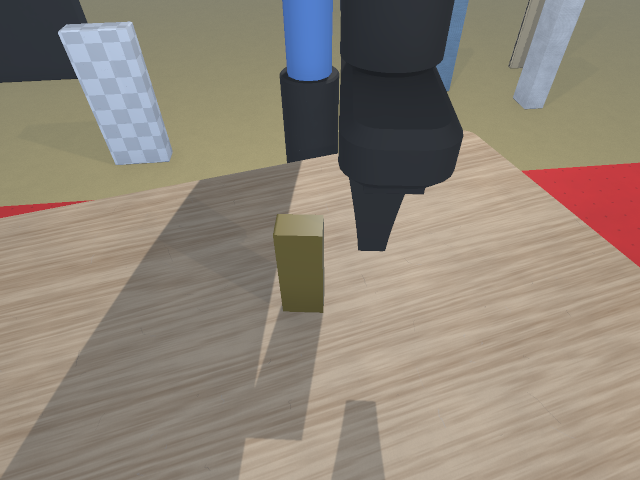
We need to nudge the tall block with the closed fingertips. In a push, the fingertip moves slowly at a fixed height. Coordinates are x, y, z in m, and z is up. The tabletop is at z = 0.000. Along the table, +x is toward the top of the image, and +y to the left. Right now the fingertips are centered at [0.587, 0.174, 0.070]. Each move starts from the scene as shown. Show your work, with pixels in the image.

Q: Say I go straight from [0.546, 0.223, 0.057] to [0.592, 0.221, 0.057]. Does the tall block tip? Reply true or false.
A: Center of mass: [301, 266]
Path: [293, 309] to [300, 253]
The push is 0.057 m up, and the edge of the base is 0.010 m past the center of mass.
Tipping takes table friction over about 0.2, and most tables have more.
Answer: true

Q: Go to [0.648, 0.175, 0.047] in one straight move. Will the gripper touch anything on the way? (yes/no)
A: Path of the gripper's tip: [370, 244] to [360, 211]
Height above the table: 0.070 m to 0.047 m
Nothing is in the way.
Answer: no

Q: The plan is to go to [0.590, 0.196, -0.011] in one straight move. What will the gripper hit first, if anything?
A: Path of the gripper's tip: [370, 244] to [335, 314]
Height above the table: 0.070 m to -0.011 m
After 0.054 m, a finger hits the tall block at [323, 219].
Answer: The tall block
